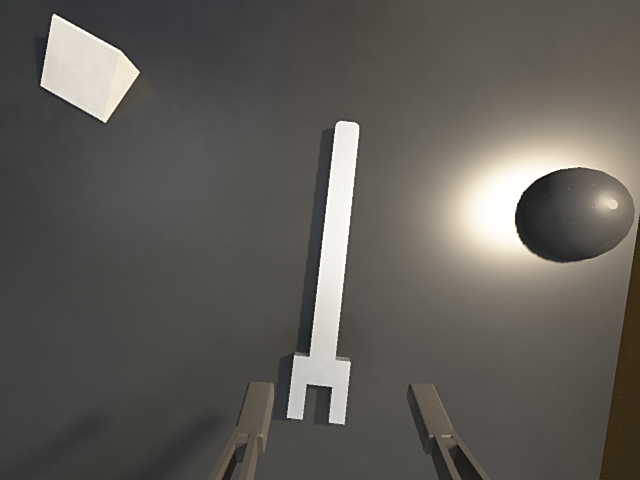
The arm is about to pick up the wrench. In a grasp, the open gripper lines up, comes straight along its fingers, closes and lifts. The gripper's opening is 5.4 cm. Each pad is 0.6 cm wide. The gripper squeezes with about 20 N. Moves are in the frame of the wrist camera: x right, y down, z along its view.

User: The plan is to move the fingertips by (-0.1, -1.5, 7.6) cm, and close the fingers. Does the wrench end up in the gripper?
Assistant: No.

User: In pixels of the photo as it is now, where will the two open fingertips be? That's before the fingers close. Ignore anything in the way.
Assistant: (290, 310) and (373, 310)

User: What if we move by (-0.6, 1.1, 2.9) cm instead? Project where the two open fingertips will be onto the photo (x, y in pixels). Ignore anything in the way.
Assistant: (269, 383) and (378, 384)

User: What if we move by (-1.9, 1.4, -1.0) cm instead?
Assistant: (219, 440) and (364, 441)

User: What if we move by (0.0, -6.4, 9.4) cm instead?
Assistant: (293, 234) and (369, 235)

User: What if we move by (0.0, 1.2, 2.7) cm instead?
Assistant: (282, 387) and (391, 388)

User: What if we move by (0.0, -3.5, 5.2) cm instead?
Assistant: (287, 284) and (381, 285)

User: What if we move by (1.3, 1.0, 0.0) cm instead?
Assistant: (306, 415) and (439, 416)

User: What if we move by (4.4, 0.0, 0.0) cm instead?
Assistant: (383, 390) and (516, 391)
